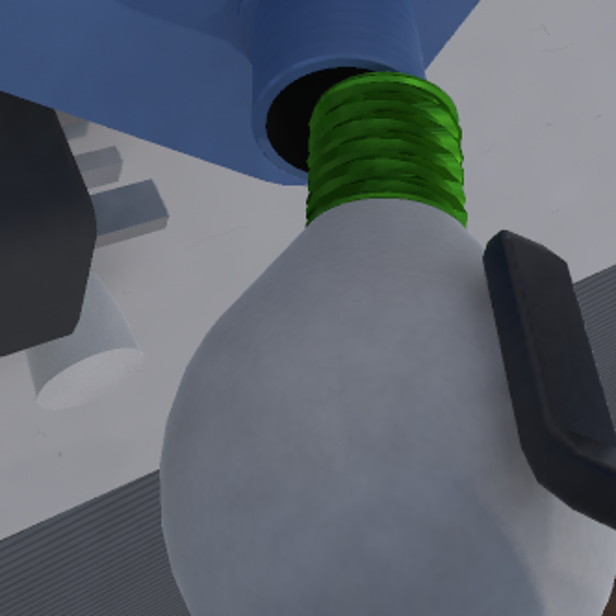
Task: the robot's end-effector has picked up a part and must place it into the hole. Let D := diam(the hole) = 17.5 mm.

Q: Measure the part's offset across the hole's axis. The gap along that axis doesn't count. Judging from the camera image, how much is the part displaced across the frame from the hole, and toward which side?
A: 4.9 mm toward the right
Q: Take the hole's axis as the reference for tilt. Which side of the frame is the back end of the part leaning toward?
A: Left
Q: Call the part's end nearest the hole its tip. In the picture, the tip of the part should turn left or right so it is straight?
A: left
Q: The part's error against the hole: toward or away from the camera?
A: Toward
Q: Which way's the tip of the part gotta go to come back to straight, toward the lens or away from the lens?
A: Away
